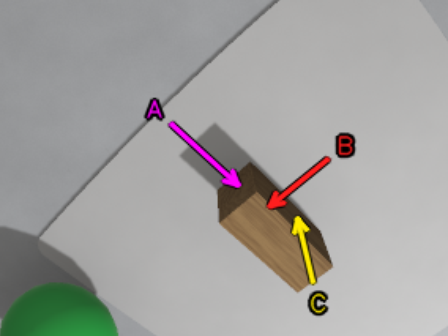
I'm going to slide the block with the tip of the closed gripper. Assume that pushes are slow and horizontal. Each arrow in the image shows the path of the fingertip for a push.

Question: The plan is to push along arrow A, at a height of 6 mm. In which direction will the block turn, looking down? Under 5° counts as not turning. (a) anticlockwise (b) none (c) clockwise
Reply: b
